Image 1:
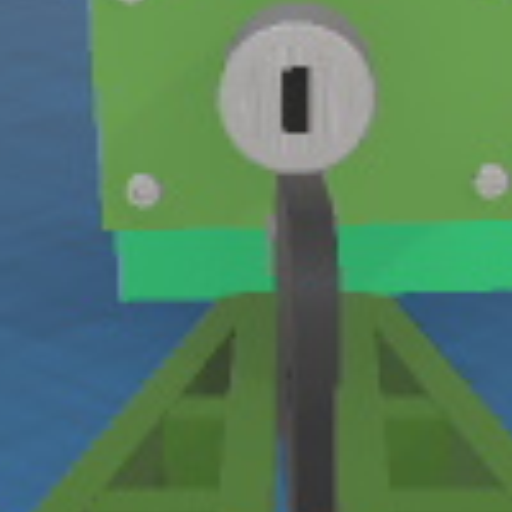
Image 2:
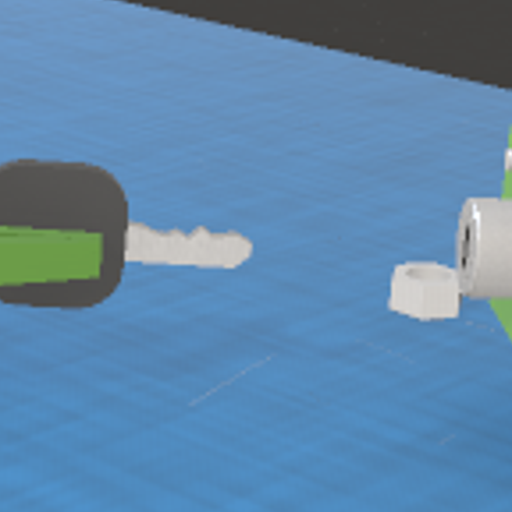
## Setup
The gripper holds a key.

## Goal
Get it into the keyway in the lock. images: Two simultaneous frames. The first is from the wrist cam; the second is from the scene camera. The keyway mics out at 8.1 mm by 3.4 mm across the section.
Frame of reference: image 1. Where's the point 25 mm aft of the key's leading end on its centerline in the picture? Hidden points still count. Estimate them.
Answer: [296, 303]
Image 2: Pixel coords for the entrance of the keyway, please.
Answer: [466, 247]
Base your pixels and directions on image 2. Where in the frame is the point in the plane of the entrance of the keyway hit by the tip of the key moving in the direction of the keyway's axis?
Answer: [463, 255]
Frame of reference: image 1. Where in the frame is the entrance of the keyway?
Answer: [295, 100]
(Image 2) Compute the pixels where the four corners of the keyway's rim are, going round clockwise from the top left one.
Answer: [466, 224], [470, 229], [465, 270], [462, 264]
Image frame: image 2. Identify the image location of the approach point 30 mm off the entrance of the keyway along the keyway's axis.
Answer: [308, 241]
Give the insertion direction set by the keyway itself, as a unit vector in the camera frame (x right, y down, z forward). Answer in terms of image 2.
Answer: [0.99, 0.03, 0.11]
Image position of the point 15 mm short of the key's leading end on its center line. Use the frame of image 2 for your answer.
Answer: [170, 242]
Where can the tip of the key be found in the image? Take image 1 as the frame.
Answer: [280, 227]
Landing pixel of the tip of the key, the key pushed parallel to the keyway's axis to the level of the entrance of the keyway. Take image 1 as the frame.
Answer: [284, 118]
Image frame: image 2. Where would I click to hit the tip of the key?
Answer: [250, 248]
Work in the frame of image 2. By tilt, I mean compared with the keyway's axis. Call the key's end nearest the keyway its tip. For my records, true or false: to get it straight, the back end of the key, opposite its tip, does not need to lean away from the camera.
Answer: False
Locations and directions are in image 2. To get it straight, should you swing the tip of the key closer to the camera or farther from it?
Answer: closer
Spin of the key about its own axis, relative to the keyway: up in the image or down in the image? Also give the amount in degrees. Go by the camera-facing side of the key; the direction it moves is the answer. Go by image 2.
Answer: 2 degrees down
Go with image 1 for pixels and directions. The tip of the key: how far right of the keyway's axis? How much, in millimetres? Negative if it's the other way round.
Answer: -1.3
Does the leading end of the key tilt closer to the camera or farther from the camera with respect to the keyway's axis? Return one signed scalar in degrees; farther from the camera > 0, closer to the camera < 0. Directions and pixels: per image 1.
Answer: 3
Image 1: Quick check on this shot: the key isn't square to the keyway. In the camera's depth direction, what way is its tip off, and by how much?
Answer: Away from the camera, 3°
